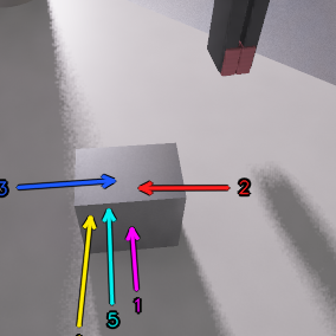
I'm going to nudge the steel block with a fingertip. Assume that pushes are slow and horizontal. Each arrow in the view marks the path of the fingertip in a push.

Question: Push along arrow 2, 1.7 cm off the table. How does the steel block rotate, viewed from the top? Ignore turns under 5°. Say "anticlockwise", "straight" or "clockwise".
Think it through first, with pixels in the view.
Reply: The push goes from (227, 187) to (141, 188).
In the view, it goes mostly left.
The center of mass is at (129, 200).
The push's line passes above the center of mass.
Pushing left, above the center of mass, turns it counterclockwise.
Answer: anticlockwise
